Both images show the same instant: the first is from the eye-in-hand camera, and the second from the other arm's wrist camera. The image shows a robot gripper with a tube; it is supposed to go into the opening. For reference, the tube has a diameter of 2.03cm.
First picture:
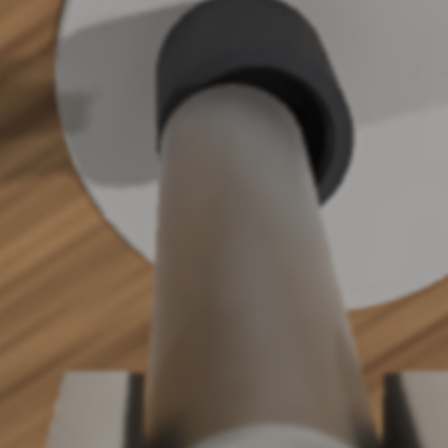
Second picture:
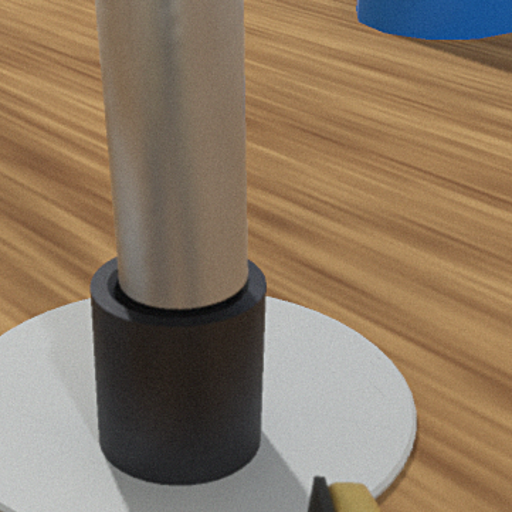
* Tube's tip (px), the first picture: (231, 153)
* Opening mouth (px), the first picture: (255, 141)
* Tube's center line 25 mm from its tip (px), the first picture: (238, 219)
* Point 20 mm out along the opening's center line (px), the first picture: (267, 196)
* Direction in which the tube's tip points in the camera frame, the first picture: [0.00, -0.22, 0.97]
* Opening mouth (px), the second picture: (177, 282)
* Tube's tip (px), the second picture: (183, 275)
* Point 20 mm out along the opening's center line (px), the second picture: (176, 166)
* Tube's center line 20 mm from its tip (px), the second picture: (177, 157)
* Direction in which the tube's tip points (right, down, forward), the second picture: [0.09, 0.82, 0.56]
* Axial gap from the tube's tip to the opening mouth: 3 mm
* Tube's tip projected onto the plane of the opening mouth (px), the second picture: (183, 293)
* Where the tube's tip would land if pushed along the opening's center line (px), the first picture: (230, 145)
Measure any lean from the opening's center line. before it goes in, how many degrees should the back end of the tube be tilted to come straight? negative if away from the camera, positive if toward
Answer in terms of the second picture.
-2°
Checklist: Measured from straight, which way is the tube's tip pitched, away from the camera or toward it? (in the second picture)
The tip is pitched 2° away from the camera.
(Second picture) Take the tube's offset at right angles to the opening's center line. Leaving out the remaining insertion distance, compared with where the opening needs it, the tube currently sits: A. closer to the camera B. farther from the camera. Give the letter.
A
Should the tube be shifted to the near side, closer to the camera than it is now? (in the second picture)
No
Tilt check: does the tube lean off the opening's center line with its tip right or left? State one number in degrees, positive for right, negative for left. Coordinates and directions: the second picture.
2
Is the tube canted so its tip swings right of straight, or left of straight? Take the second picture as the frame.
Right
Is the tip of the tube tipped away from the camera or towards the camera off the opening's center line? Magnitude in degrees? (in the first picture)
2° away
